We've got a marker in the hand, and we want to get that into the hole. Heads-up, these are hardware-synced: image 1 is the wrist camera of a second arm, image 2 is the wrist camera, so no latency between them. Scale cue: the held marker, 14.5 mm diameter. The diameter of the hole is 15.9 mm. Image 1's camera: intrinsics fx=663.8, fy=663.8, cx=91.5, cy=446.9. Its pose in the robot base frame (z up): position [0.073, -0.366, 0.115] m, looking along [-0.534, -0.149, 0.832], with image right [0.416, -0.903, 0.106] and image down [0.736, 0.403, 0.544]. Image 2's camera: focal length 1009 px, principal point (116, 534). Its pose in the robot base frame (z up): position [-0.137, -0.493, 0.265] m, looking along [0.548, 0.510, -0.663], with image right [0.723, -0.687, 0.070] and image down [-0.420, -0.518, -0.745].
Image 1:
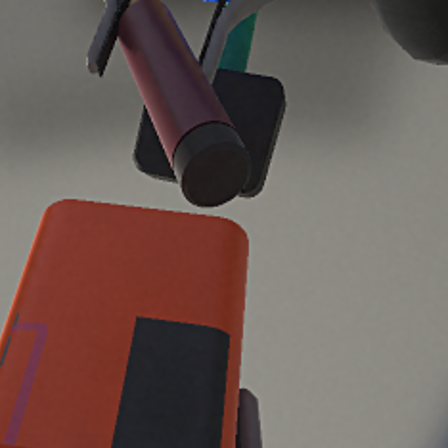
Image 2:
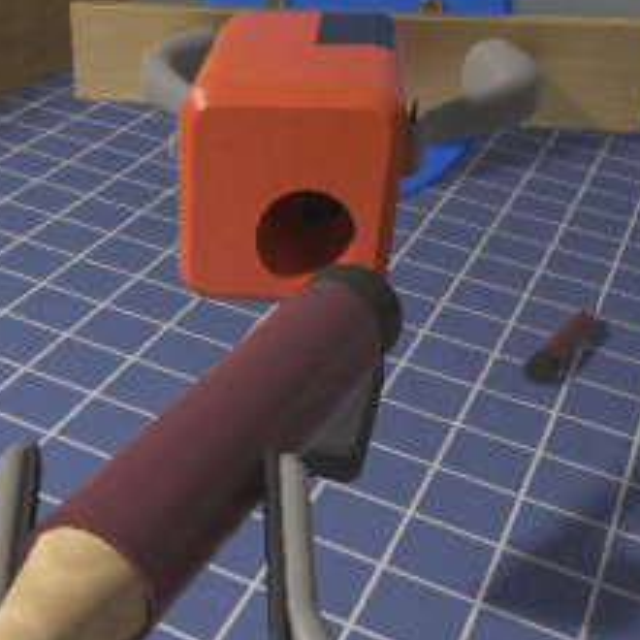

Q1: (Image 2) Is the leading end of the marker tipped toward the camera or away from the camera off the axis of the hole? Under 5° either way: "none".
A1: none

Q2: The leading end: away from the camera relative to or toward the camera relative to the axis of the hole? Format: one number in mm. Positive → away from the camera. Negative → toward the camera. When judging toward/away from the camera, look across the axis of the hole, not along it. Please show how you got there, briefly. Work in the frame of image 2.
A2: Image 2: leading end at (352, 312), hole at (305, 239)
Image 1: leading end at (217, 179), hole at (163, 263)
Let g be the gap along the axis, d the offset away from image 2's camera, and s the offset to the right in image 2
s ≈ 7.8 mm
In image 2 it looks 8.8 mm out along the axis: 0.38 g + 0.92 d - 0.06 s = 8.8
In image 1 it looks 17.5 mm out along the axis: 0.65 g + 0.76 d + 0.03 s = 17.5
Solving: g = 28.6 mm, d = -1.7 mm
Final answer: -1.7

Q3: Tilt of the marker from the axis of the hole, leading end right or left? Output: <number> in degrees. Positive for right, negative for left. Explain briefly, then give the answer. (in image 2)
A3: Leading end at (352, 312)
50 mm back along its center line: (170, 500)
If it were straight, that would be at (340, 544)
The difference has a component of 174.6 px left
At about 10.1 px/mm, that's 174.6 / 10.1 = 17.3 mm
Its back end leans asin(17.3 / 50) = 20° that way, so its leading end points right
Final answer: 20

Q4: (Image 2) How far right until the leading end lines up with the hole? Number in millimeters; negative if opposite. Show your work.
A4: Leading end at (352, 312), hole at (305, 239)
Gap along the axis ≈ 29.1 mm
Pushed straight in, it lands at (356, 228)
Its miss has a component of 50.3 px right
Scale that way ≈ 6.43 px/mm
Offset = 50.3 / 6.43 = 7.8 mm
Final answer: -7.8
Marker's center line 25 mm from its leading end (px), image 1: (185, 113)
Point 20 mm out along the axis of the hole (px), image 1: (175, 193)
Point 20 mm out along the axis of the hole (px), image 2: (297, 294)
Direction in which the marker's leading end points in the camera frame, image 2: [0.53, -0.53, 0.66]
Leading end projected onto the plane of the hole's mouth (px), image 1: (205, 278)
